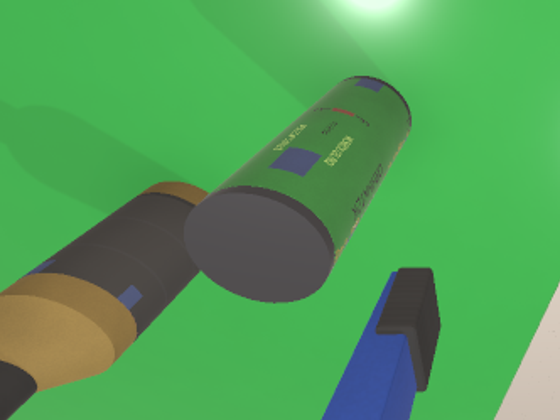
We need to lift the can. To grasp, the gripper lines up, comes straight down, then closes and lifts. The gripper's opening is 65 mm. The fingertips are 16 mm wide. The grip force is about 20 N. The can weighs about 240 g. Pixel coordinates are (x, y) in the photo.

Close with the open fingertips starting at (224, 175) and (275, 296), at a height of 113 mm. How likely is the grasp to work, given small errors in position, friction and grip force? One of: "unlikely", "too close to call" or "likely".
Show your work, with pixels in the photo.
Way in: a finger hits the can at (199, 203).
Answer: unlikely
